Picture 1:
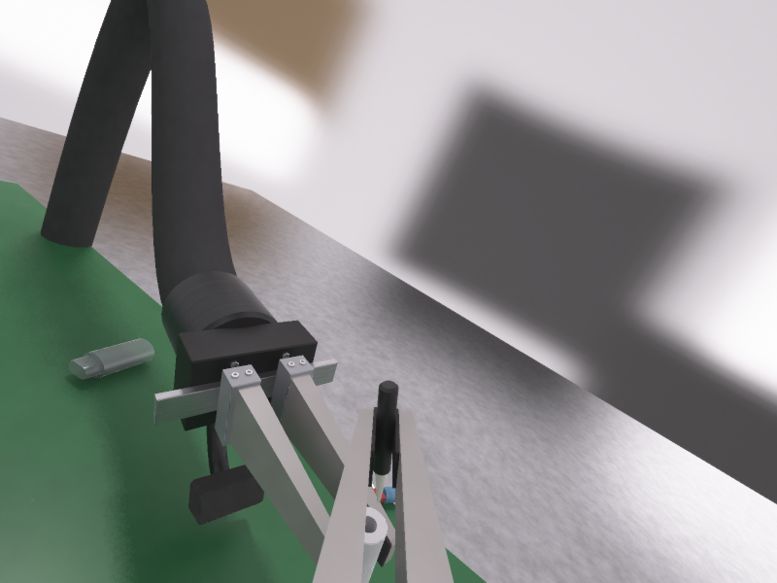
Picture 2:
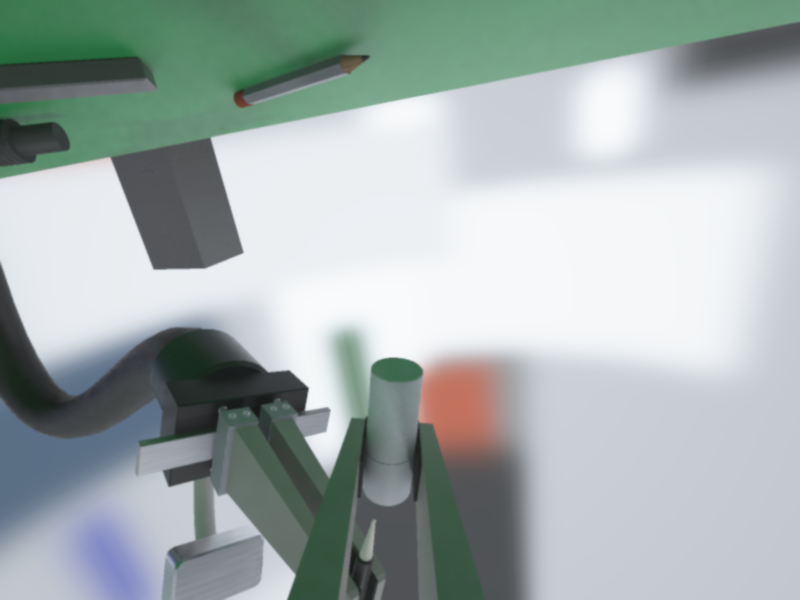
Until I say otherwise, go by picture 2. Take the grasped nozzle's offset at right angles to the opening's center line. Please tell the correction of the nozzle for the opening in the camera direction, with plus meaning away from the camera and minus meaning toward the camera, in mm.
-4 mm
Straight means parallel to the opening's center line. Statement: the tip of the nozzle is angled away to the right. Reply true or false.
true
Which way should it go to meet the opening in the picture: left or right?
Right
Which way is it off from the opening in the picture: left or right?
Left
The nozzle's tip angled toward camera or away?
away
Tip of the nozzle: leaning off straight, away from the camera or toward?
Away
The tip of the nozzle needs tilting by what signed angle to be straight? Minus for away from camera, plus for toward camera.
+8°
